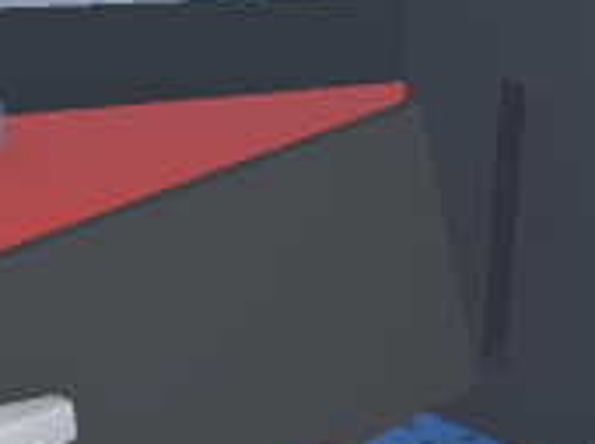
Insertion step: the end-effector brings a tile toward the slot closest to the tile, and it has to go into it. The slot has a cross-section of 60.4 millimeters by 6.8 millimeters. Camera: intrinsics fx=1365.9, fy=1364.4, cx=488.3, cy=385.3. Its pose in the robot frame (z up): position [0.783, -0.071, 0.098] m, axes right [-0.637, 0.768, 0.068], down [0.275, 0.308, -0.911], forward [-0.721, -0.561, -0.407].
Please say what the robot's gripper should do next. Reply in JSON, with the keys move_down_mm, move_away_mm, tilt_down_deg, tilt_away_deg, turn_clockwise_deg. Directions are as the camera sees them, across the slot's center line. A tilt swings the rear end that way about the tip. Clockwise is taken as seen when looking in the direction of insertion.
{"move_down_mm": 0.0, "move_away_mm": 0.0, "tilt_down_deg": -6, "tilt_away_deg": -17, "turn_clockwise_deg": 9}

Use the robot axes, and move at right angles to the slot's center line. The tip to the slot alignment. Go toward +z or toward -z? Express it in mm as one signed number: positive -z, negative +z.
0

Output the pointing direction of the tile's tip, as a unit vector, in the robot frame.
[-0.95, 0.21, 0.22]

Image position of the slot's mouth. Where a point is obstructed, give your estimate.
[501, 230]

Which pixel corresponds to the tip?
[443, 248]

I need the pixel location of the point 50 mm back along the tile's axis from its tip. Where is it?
[222, 345]

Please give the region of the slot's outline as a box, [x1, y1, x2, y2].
[479, 81, 525, 369]

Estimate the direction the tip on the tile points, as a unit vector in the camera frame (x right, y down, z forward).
[0.78, -0.40, 0.48]

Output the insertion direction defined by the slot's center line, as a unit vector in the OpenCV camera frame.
[0.64, -0.27, 0.72]

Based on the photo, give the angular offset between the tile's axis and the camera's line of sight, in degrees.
61 degrees

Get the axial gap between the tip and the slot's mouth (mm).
18 mm

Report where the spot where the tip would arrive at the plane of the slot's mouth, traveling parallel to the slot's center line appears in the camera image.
[501, 230]

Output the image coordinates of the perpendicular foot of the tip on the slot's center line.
[443, 248]

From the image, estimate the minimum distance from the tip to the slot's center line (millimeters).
0 mm

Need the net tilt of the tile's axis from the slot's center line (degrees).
18 degrees
